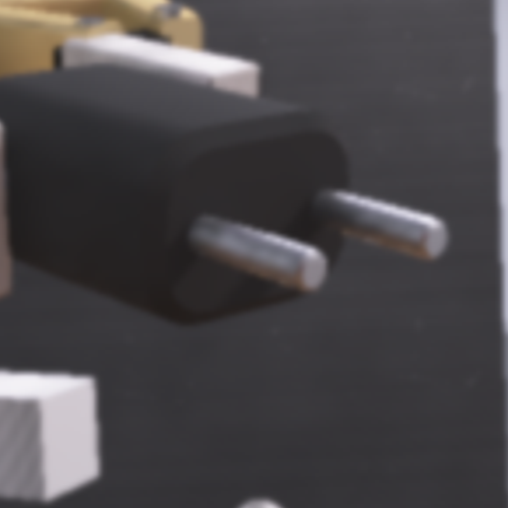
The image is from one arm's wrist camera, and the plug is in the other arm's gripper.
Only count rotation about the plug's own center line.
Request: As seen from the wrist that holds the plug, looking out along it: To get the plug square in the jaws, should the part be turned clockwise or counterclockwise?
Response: Clockwise

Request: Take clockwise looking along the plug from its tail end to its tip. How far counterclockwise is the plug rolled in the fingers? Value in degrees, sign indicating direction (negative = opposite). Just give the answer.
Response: 3.2

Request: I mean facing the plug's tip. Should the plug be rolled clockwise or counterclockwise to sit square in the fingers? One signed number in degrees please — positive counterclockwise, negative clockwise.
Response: 3.2
